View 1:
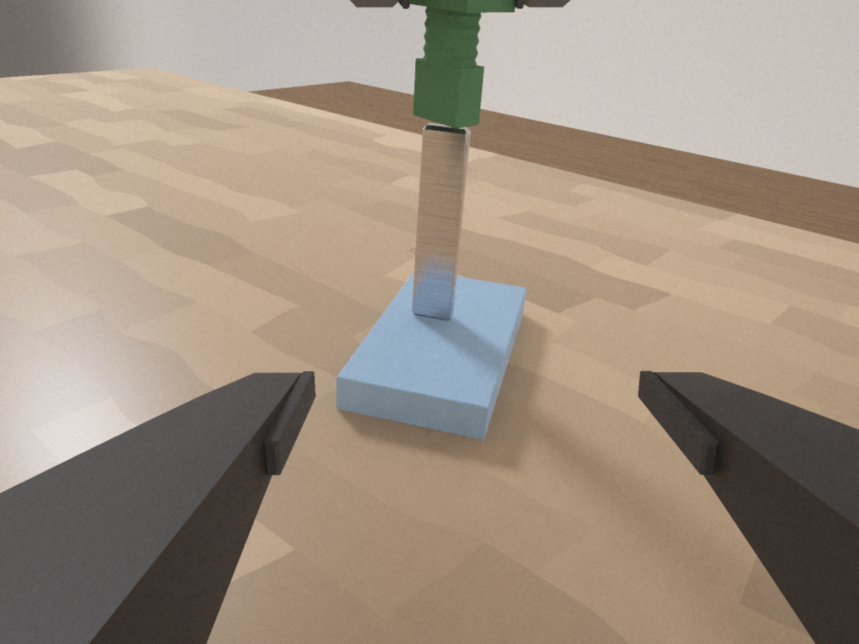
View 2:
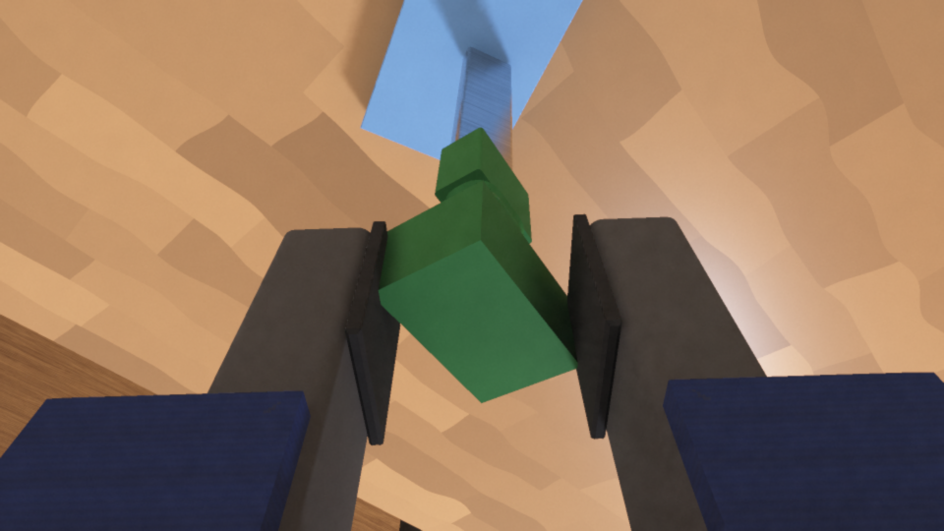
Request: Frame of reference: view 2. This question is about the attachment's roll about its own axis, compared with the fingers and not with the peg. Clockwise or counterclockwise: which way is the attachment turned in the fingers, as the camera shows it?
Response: counterclockwise
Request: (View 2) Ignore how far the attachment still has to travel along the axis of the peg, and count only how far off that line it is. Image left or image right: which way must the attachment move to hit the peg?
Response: Image left
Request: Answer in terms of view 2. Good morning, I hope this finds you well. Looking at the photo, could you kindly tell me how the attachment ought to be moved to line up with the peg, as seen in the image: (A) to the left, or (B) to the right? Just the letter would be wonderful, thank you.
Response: A
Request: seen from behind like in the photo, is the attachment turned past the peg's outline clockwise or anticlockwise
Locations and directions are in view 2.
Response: clockwise
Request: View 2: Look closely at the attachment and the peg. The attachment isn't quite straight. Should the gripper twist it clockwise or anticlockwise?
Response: anticlockwise
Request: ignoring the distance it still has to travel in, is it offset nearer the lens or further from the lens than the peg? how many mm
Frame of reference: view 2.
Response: nearer the lens, 3.3 mm
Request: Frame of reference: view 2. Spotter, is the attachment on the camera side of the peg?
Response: Yes
